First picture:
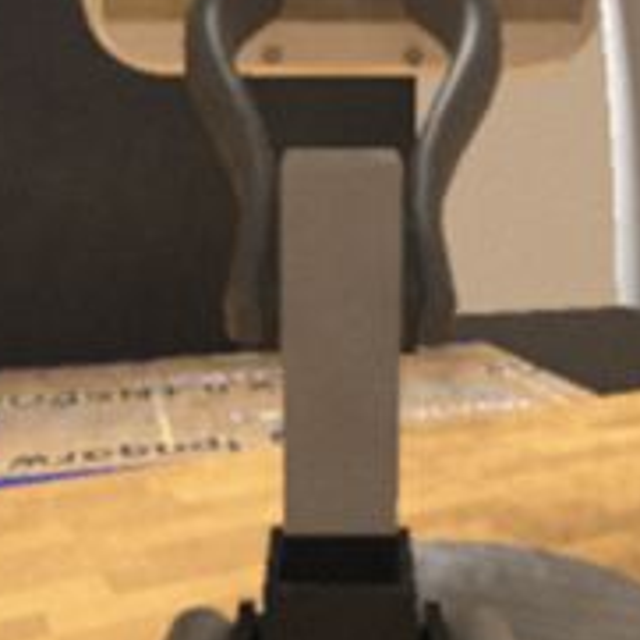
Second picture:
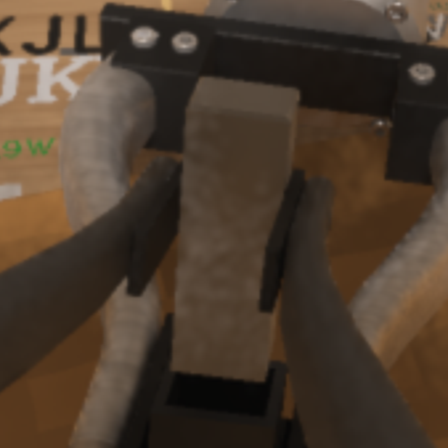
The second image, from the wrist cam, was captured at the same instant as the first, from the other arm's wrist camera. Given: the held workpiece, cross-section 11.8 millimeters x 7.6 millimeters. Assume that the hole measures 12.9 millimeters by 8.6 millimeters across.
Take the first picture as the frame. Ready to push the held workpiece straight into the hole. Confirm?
Yes. It's lined up and straight, so guide it straight in.
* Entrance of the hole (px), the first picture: [339, 557]
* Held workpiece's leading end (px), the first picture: [340, 516]
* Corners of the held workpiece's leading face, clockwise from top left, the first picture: [292, 499], [389, 499], [392, 535], [288, 535]
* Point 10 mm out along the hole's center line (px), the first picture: [340, 469]
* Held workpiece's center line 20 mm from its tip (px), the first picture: [341, 336]
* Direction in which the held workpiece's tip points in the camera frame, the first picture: [0.00, 0.99, 0.13]
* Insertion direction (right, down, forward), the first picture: [-0.01, 0.99, 0.13]
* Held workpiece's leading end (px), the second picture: [223, 358]
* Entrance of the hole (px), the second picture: [221, 386]
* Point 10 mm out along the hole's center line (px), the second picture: [226, 326]
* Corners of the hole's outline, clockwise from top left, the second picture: [180, 356], [275, 368], [265, 417], [164, 405]
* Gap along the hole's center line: 5 mm
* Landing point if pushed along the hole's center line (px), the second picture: [221, 386]
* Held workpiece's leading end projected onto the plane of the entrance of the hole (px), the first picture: [340, 558]
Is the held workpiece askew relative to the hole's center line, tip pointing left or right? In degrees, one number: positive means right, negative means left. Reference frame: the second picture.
0
